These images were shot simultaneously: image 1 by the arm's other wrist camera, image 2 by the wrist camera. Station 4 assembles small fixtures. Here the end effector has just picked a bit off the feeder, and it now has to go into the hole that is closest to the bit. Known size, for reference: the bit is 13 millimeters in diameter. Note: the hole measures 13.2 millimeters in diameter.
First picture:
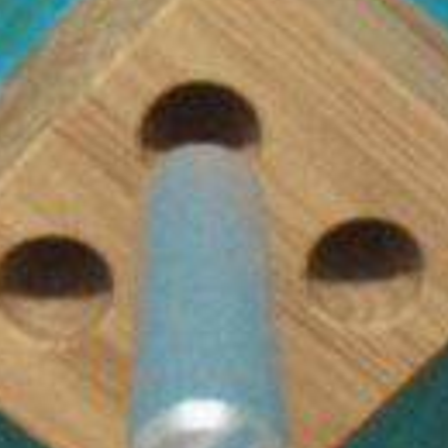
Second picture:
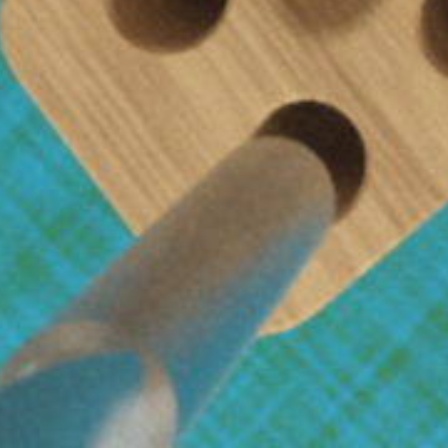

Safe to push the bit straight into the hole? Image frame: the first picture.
Yes. It's lined up and straight, so slide it straight in.
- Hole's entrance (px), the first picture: [201, 141]
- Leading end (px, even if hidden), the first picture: [200, 197]
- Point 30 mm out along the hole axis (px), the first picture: [202, 276]
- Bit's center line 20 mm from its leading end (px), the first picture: [202, 293]
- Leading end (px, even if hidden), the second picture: [272, 200]
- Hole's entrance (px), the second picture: [304, 163]
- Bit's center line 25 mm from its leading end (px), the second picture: [193, 291]
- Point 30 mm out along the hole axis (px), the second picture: [222, 257]
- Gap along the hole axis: 13 mm
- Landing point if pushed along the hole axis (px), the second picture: [305, 163]
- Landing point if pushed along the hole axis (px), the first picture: [200, 141]
